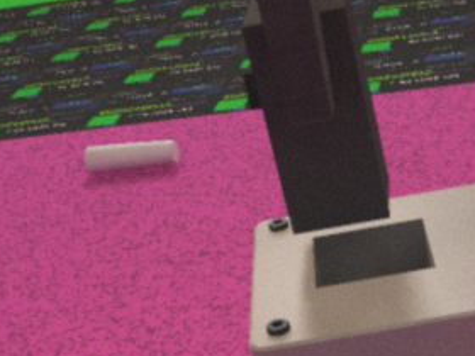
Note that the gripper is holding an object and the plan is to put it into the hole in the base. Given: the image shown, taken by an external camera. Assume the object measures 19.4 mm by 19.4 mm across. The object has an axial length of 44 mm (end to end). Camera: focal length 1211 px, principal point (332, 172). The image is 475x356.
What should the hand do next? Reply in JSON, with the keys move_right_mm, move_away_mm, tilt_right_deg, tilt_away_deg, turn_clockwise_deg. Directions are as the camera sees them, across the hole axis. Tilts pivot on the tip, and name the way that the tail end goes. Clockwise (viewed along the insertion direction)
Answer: {"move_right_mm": 4.0, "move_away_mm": -10.0, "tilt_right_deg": 2, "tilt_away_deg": 1, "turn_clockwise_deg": -4}
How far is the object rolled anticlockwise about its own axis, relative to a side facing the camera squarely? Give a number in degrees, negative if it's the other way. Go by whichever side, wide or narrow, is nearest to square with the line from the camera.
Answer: -7
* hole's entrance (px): (371, 251)
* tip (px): (342, 205)
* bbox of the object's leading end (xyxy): [293, 177, 390, 235]
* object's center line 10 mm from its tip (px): (332, 161)
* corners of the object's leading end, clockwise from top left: (299, 194), (389, 177), (390, 218), (293, 235)
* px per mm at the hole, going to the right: 5.0
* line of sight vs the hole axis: 64°
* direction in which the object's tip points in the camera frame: [0.21, 0.90, 0.39]
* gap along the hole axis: 6.6 mm
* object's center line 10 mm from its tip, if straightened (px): (334, 160)
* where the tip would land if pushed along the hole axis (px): (348, 234)
